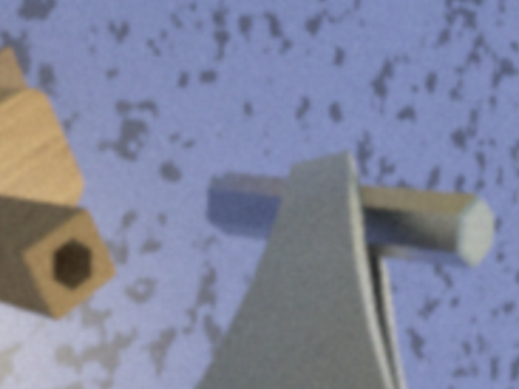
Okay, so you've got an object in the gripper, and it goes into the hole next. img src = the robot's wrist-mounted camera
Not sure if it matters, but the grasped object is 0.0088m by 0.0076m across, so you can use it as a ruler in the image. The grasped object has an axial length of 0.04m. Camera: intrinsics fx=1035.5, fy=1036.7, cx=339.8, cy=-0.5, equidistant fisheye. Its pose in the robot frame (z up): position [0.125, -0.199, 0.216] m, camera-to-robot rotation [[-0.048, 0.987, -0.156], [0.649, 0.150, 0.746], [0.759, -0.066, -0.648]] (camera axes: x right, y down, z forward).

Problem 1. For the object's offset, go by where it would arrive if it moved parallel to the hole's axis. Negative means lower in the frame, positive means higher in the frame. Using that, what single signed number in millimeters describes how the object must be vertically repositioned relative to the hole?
-13 mm

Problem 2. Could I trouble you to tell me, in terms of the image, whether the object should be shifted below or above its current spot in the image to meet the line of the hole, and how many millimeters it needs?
Below, 13 mm

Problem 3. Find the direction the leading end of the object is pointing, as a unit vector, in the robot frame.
[-0.02, -0.06, -1.00]

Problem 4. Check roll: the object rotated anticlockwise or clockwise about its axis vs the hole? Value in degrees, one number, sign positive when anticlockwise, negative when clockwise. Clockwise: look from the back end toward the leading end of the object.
0

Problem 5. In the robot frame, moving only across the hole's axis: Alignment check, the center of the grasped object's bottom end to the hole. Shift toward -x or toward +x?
+x

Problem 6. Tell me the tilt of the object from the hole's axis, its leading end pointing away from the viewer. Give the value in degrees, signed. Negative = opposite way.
-4

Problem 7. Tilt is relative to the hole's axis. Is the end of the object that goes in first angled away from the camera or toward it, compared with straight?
toward

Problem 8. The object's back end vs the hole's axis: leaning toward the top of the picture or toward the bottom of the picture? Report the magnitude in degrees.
down, 1°

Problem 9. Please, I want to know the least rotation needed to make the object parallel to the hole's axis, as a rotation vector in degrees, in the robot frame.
[3, -1, 0]

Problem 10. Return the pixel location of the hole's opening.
[72, 264]

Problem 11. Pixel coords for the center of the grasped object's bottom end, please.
[223, 202]

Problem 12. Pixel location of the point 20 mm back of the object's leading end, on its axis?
[338, 217]

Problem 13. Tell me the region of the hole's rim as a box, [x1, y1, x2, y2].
[52, 238, 92, 290]

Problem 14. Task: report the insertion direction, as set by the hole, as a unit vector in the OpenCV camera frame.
[-0.76, 0.07, 0.65]

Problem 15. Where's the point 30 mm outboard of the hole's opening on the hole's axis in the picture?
[193, 290]

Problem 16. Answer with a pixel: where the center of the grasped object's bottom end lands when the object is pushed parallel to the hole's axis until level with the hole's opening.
[78, 185]
